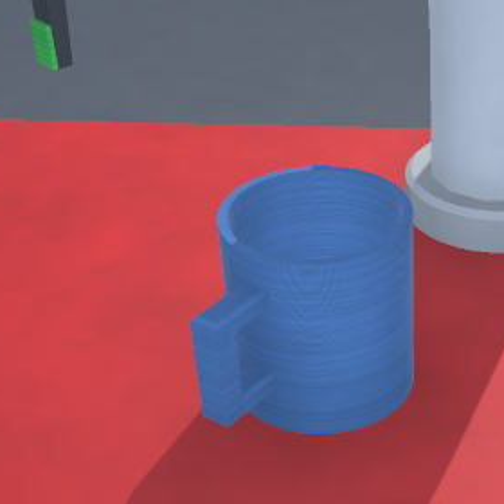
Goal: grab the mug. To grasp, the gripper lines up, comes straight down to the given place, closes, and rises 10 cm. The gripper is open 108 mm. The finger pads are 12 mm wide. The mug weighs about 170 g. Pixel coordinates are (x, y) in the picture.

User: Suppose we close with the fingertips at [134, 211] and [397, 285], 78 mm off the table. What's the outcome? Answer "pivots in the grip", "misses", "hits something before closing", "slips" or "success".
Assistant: misses
